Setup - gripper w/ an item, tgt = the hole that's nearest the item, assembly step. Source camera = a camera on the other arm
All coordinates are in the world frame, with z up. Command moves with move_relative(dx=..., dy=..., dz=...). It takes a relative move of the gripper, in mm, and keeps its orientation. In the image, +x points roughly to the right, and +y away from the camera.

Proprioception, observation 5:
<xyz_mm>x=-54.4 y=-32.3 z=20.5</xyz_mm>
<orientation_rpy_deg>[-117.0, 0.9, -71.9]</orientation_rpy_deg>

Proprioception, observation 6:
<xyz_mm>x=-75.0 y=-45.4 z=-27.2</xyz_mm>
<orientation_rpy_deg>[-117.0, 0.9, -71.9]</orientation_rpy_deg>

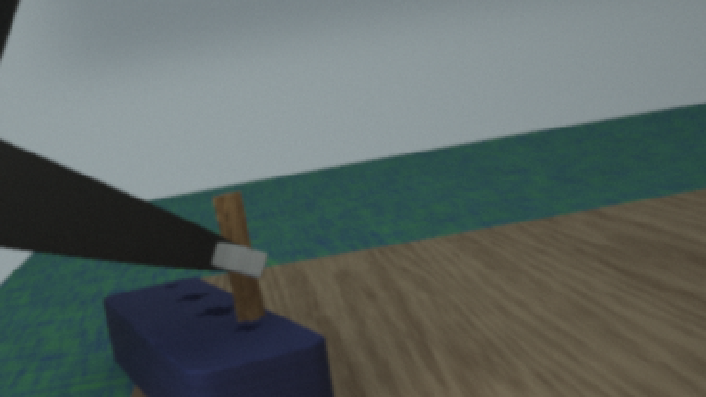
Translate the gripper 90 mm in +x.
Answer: move_relative(dx=90.0, dy=0.0, dz=0.0)
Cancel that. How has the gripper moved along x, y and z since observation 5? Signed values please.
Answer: x=-20.6 y=-13.1 z=-47.7
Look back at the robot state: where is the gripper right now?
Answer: x=-75.0 y=-45.4 z=-27.2
